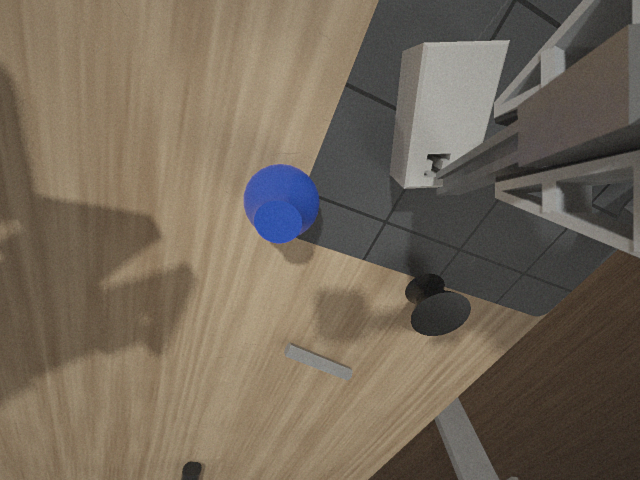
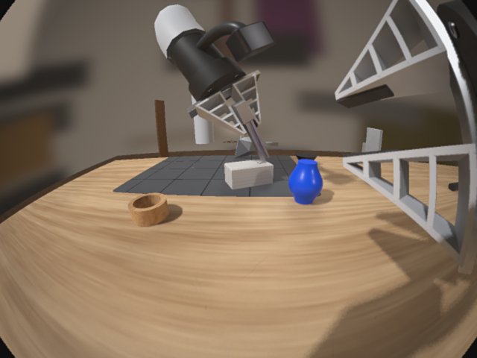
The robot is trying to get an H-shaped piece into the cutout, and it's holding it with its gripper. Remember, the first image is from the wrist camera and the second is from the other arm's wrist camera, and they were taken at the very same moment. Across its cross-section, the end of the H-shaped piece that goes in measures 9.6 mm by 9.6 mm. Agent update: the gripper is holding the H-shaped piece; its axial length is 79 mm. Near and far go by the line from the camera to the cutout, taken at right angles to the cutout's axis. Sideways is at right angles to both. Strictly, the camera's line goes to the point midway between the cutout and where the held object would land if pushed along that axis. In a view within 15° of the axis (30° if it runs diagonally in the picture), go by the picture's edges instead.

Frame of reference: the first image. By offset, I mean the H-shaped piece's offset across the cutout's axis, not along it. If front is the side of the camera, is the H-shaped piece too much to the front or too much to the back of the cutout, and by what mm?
Too much to the back, 6.9 mm.
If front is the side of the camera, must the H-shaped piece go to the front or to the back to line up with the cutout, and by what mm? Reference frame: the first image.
To the front, 6.9 mm.
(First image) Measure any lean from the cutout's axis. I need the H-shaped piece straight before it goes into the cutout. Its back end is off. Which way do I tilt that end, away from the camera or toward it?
Away from the camera.
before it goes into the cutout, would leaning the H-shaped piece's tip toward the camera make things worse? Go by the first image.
no
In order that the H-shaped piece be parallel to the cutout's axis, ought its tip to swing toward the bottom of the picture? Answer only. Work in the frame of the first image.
no
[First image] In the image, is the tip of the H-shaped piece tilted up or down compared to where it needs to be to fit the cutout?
down
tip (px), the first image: (447, 184)
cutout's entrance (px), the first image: (436, 165)
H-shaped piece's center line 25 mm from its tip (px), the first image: (477, 169)
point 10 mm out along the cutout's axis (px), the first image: (448, 172)
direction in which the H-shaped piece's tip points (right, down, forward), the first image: [0.08, -0.02, 1.00]
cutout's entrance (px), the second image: (261, 162)
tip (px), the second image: (264, 158)
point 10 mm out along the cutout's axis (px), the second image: (261, 154)
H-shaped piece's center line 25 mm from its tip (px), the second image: (257, 142)
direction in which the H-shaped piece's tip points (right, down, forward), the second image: [0.44, 0.72, 0.54]
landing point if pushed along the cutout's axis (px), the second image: (264, 161)
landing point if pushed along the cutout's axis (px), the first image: (442, 181)
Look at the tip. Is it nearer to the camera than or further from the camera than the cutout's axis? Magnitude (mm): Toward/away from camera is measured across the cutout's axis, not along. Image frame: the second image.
6.7 mm further
